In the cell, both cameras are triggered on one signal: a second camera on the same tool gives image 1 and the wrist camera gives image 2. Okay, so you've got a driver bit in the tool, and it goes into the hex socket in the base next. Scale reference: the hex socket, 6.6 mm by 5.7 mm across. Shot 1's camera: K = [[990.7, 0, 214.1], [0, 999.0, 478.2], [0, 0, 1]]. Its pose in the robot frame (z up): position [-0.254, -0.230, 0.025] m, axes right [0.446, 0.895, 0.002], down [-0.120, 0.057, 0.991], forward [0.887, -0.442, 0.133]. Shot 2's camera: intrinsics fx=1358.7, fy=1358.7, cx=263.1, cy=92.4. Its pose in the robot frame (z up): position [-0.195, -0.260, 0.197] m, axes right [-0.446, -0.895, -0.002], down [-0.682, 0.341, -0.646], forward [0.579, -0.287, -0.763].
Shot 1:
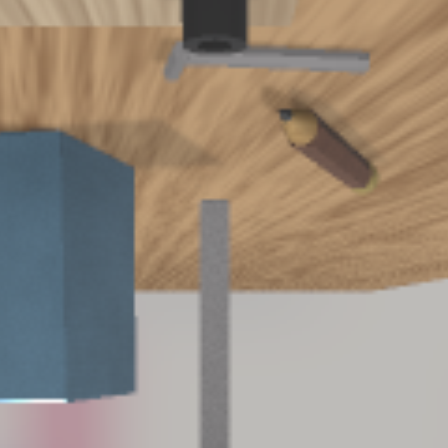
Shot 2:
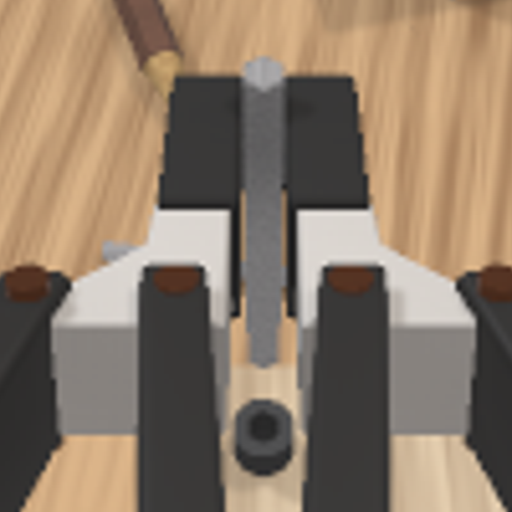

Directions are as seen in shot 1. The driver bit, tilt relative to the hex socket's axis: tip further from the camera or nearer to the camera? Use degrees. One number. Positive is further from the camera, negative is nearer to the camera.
0
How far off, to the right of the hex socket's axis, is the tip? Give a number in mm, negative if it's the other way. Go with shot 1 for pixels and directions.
0
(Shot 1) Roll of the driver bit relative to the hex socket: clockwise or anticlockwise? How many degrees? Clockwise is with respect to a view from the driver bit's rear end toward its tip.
Unclear from this view: somewhere between 24° clockwise and 14° anticlockwise. A closer look or another angle would help.
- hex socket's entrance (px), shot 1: [214, 45]
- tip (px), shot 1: [214, 201]
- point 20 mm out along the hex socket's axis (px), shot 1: [215, 167]
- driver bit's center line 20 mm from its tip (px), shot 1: [214, 318]
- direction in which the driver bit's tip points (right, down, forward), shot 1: [0.00, -0.99, -0.13]
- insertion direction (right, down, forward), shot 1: [0.00, -0.99, -0.13]
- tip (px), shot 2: [263, 354]
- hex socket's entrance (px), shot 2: [263, 426]
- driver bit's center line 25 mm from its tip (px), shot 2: [263, 270]
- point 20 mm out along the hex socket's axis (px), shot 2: [263, 371]
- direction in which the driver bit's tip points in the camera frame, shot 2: [0.00, 0.65, 0.76]
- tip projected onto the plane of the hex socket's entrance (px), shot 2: [263, 426]
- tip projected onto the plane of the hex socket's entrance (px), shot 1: [214, 46]
